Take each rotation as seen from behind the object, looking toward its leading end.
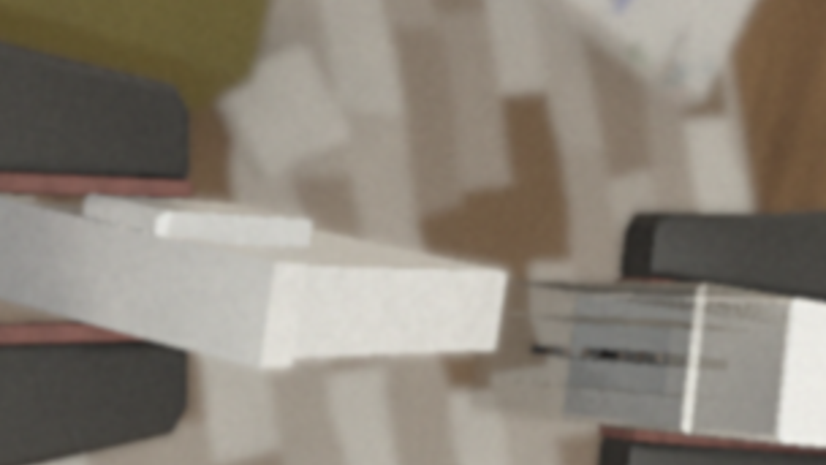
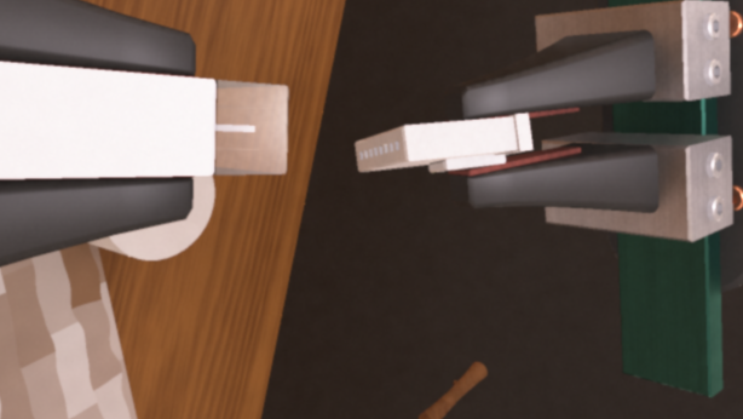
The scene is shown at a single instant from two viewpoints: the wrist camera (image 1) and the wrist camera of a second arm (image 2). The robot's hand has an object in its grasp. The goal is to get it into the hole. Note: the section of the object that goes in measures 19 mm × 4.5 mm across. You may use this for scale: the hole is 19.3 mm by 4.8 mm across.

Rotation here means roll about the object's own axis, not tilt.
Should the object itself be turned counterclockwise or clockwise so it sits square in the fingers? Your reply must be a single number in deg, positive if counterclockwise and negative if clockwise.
+10
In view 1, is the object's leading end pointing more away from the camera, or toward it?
away
